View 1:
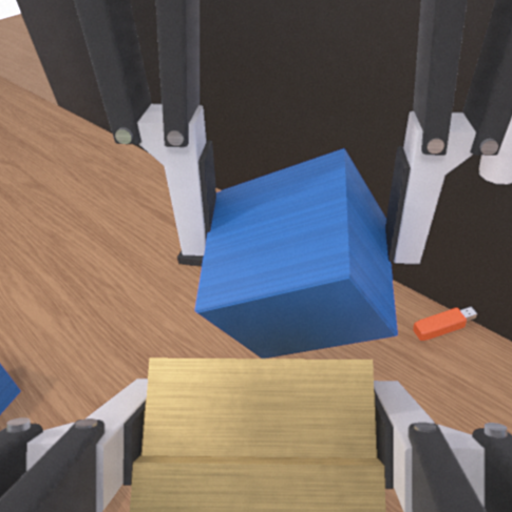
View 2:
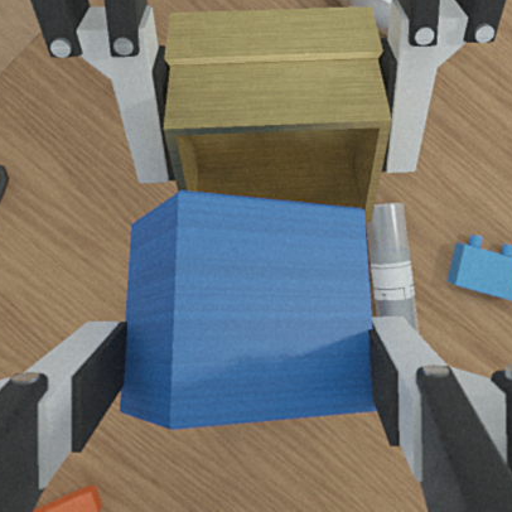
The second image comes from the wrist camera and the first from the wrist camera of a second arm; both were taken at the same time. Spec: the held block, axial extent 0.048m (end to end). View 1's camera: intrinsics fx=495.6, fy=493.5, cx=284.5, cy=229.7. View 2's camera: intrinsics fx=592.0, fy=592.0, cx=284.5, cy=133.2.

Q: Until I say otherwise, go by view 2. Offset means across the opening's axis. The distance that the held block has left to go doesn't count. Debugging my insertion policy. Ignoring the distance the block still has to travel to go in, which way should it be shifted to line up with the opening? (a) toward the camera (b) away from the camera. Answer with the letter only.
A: a
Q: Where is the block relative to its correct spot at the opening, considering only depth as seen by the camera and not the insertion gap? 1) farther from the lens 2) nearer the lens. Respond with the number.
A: 1
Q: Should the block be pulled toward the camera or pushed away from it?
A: pulled
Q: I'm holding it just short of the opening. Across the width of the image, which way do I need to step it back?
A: To the right.
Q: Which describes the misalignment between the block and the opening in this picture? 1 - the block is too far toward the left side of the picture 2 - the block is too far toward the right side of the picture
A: 1
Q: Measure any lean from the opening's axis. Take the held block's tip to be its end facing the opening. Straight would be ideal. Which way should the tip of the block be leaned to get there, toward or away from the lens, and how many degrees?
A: Away from the lens, 22°
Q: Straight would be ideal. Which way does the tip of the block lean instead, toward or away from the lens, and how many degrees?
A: Toward the lens, 22°
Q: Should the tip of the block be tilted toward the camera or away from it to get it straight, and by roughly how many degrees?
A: Away from the camera, 22°
